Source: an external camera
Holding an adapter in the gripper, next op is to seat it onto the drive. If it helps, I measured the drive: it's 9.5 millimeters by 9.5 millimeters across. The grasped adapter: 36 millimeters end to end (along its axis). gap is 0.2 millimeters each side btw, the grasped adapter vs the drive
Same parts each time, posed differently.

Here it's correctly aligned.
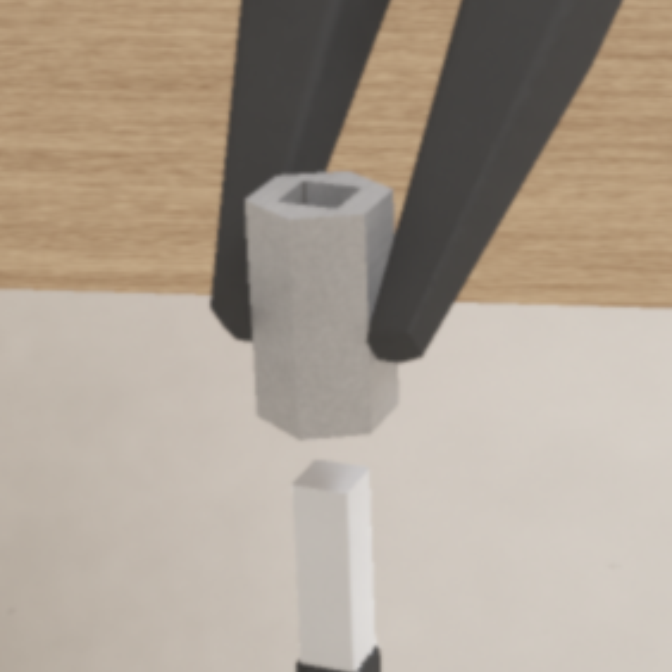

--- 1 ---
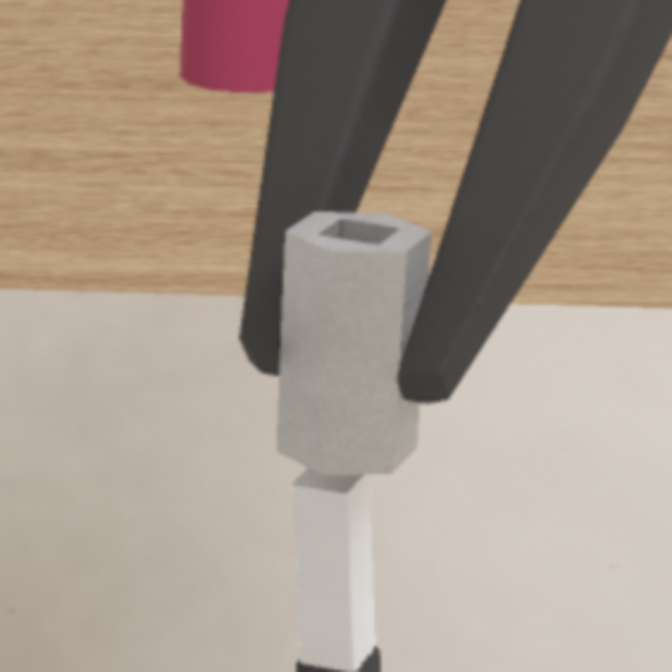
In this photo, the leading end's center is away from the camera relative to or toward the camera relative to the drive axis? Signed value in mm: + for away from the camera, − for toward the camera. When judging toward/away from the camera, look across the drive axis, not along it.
-1.5

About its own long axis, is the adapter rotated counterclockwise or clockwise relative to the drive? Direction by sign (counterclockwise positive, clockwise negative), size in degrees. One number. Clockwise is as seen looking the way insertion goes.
2

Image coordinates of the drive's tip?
[330, 476]

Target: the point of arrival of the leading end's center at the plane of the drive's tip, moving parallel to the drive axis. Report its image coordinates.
[348, 479]

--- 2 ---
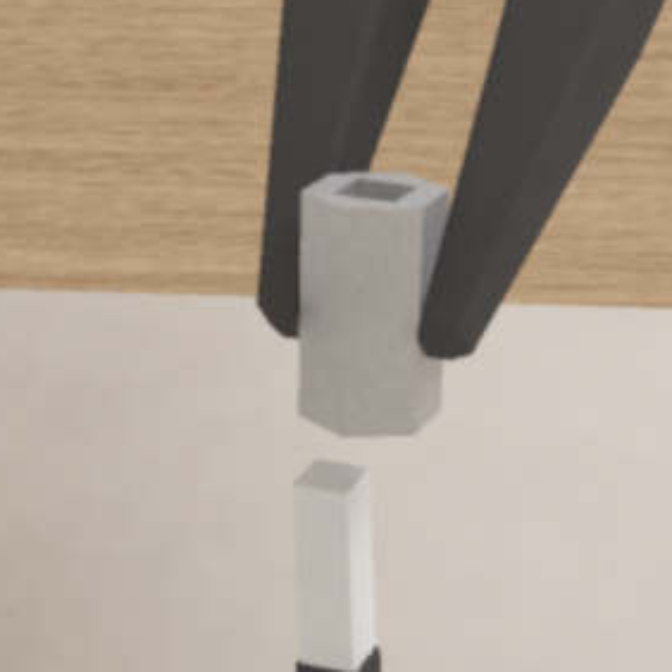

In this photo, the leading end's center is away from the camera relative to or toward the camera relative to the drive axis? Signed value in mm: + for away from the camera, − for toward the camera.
-3.2

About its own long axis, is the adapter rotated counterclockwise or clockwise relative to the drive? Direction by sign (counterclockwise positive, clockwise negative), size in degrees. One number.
0

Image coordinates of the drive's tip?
[330, 476]

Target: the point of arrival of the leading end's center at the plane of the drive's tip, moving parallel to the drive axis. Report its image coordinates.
[372, 483]

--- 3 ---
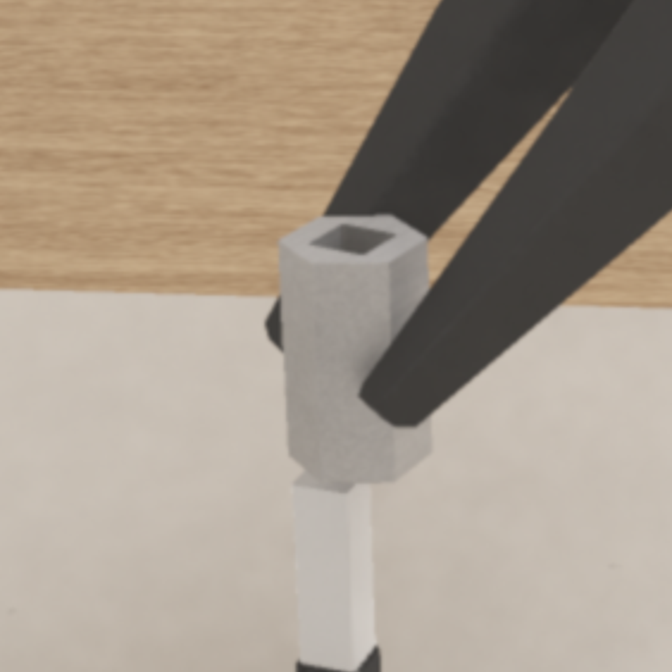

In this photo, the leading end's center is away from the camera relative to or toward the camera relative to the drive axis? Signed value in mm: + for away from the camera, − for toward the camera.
-4.7

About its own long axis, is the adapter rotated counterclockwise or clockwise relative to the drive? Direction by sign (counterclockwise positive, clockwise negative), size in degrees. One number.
-9

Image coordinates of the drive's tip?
[330, 476]

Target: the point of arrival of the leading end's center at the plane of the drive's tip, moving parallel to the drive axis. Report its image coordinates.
[361, 488]

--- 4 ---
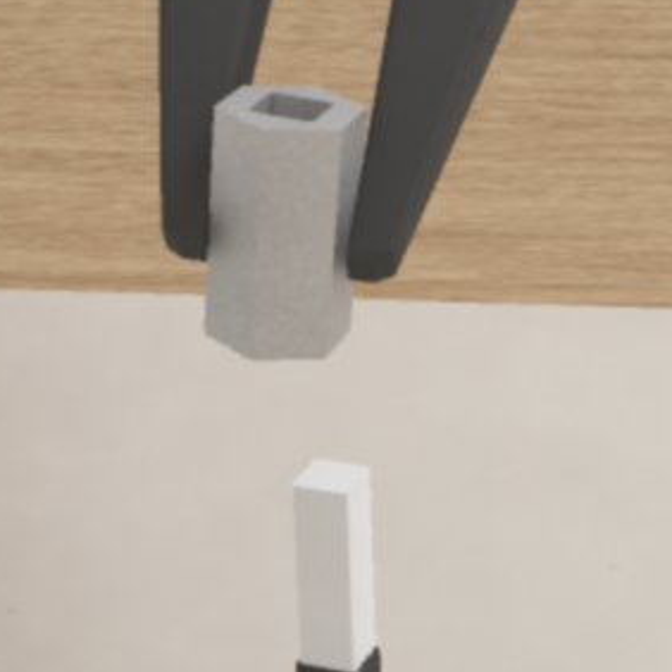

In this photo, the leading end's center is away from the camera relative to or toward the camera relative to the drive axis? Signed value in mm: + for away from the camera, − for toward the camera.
-6.3

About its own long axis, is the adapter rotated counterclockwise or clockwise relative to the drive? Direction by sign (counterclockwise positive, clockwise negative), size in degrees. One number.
4

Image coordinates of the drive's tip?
[330, 476]

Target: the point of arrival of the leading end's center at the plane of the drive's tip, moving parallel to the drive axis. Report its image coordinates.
[285, 497]
